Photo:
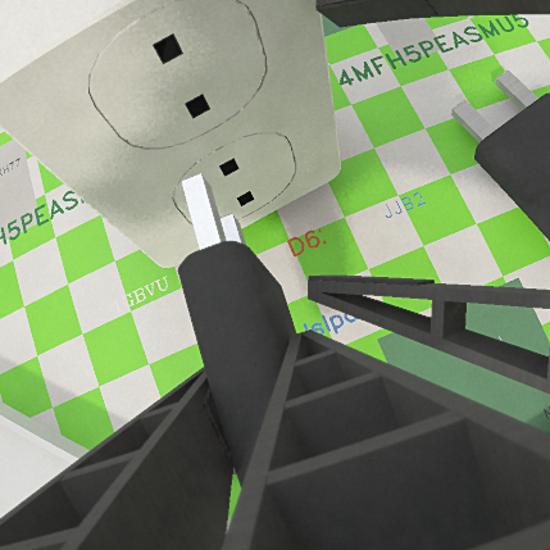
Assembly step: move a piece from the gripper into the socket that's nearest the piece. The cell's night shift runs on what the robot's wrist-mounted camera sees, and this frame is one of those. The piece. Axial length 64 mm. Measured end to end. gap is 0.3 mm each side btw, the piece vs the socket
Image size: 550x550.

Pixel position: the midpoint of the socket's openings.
(183, 79)
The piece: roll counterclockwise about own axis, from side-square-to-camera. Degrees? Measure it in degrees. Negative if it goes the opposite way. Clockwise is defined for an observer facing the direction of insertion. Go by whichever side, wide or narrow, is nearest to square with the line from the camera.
11
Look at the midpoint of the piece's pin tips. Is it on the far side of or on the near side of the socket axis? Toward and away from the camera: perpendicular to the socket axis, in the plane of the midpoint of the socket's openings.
Far side
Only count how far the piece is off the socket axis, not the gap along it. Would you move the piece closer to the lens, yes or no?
Yes
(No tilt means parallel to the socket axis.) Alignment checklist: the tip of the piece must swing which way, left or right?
left
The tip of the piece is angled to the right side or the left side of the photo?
It is angled to the right side.
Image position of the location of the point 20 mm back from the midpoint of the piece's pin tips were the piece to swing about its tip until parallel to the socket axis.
(255, 281)
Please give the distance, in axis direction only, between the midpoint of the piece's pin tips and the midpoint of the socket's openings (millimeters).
22.2
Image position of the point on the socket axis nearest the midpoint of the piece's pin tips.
(227, 158)
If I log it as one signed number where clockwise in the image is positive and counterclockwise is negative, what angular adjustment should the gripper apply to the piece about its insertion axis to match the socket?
3°
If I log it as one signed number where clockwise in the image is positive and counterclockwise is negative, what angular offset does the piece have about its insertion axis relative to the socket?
-3°
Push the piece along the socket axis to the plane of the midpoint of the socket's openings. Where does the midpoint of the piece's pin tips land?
(173, 126)
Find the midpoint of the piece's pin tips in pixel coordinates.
(212, 202)
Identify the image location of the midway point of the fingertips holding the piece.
(265, 373)
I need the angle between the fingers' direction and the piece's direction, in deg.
63
